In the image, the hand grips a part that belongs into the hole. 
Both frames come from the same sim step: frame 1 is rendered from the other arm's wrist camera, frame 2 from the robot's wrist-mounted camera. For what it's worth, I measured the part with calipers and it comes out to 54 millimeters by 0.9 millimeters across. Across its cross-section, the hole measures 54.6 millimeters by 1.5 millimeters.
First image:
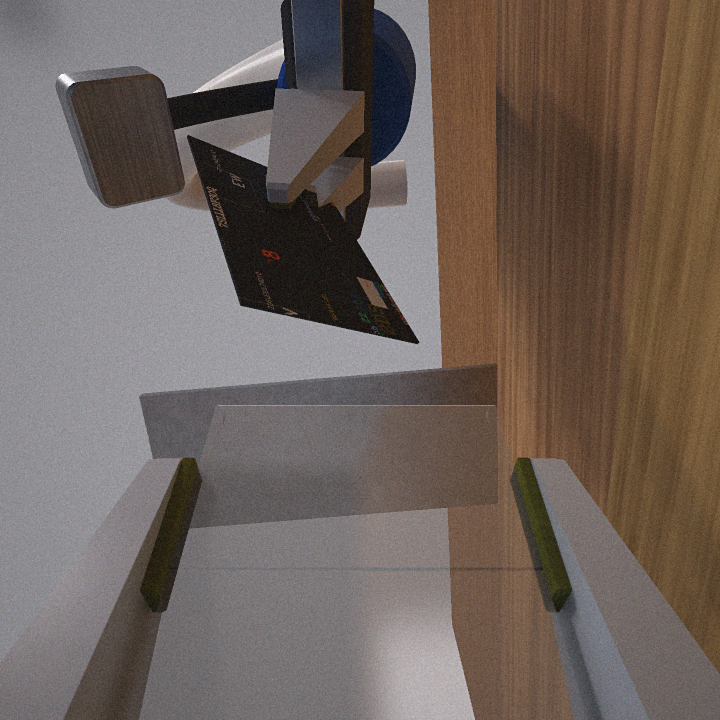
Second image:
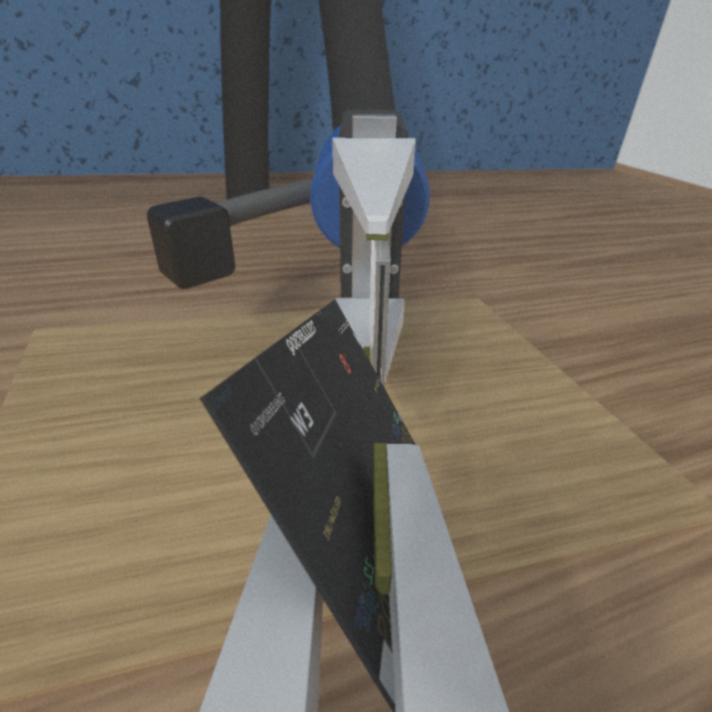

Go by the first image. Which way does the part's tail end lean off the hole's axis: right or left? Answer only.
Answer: left
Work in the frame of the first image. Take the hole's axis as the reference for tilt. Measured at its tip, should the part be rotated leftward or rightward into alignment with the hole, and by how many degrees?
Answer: Leftward, 20°
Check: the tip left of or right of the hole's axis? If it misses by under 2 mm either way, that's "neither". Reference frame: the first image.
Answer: left
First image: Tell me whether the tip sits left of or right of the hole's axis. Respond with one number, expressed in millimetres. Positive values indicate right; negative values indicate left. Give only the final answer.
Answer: -3.8
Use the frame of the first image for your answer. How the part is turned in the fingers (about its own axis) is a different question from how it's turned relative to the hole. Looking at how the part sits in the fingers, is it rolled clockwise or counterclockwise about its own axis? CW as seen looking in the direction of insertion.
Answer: counterclockwise
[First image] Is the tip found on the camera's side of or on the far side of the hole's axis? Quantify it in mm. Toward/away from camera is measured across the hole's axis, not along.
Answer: camera's side, 0.8 mm
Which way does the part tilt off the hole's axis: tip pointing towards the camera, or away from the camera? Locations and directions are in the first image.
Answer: away
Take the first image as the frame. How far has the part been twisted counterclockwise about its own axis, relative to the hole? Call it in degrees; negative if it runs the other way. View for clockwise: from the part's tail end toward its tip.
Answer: +31
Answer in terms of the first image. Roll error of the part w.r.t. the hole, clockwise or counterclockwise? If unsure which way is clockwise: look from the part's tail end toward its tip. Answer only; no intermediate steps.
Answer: counterclockwise
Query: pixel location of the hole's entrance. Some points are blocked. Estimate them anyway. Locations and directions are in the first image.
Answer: (356, 411)
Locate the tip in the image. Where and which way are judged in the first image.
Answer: (341, 326)
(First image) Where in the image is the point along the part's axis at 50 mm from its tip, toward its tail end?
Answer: (289, 220)
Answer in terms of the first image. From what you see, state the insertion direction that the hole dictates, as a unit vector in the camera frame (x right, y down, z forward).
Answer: [0.00, 0.65, -0.76]
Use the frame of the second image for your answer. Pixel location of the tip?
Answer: (380, 382)
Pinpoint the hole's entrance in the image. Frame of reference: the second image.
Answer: (379, 340)
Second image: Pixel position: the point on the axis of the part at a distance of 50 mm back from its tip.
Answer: (355, 457)
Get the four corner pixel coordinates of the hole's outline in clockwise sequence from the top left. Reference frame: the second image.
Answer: (380, 267), (385, 267), (379, 401), (375, 401)
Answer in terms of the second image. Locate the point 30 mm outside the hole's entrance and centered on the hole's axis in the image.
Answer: (382, 396)
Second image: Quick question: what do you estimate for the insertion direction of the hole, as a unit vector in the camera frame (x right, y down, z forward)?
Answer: [0.02, -0.57, 0.82]
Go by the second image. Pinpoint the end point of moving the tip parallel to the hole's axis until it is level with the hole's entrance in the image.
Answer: (377, 330)
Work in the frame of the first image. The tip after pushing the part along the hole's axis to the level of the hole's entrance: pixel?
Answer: (338, 408)
